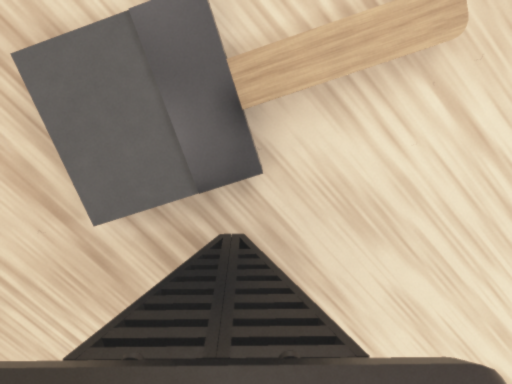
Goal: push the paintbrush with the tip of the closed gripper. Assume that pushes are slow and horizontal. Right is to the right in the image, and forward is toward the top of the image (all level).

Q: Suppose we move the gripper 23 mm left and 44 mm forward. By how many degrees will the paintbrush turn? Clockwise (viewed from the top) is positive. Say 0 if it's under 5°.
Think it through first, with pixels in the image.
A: The push goes from (232, 250) to (170, 147).
In the image, it goes mostly up.
The center of mass is at (205, 95).
The push's line passes left of the center of mass.
Pushing up, left of the center of mass, turns it clockwise.
Answer: 17

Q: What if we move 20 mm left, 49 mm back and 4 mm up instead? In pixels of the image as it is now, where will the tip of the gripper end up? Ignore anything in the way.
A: (190, 354)

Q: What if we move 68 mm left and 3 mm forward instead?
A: (70, 243)
